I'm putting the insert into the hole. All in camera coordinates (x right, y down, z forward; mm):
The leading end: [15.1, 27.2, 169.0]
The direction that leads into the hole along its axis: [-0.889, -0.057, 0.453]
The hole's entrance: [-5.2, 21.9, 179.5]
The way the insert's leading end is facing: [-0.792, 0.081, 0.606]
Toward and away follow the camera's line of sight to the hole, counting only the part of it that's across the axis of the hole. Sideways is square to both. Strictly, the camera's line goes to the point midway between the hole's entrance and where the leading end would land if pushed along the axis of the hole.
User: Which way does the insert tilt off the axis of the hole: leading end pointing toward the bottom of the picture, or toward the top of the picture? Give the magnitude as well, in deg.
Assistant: Down, 6 deg
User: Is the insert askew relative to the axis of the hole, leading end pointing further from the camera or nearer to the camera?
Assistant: Further
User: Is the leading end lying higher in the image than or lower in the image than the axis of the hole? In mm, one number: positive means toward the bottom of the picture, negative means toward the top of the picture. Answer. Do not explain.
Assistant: 4.0
